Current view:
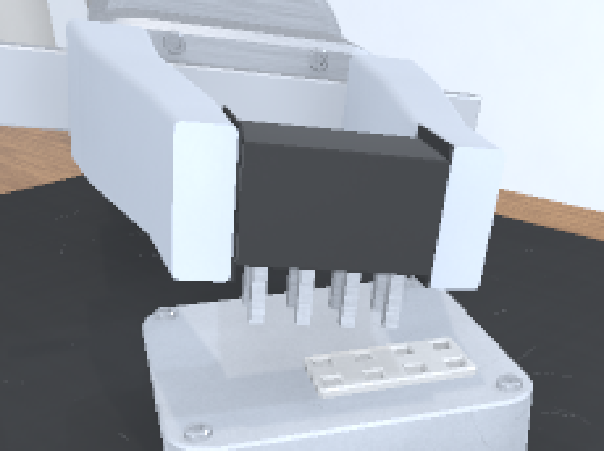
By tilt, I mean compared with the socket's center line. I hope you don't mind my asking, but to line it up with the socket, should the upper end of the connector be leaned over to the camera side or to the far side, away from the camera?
Camera side
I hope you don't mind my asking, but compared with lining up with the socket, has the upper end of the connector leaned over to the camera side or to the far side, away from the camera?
Far side
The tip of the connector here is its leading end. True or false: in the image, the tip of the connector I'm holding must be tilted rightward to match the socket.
True
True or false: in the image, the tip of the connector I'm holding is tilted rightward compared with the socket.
False
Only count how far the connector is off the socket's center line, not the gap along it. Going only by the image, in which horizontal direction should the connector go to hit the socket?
Rightward
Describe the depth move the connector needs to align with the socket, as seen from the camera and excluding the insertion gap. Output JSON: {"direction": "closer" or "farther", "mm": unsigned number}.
{"direction": "farther", "mm": 3.2}
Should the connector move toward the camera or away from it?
away
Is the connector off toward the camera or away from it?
toward
